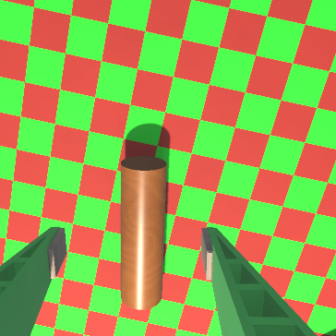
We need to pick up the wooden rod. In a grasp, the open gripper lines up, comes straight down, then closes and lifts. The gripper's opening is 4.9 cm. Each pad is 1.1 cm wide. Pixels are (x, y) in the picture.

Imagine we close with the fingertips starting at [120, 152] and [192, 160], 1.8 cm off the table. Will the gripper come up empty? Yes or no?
Yes
